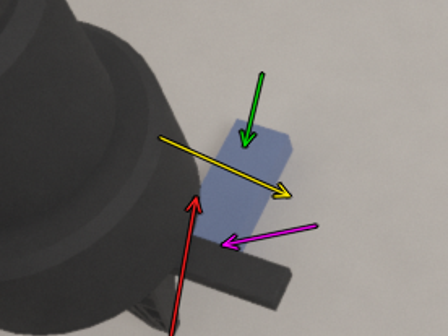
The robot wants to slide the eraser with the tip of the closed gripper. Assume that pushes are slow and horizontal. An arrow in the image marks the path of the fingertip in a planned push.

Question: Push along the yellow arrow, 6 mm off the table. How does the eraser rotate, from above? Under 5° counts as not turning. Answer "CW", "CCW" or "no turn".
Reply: CW
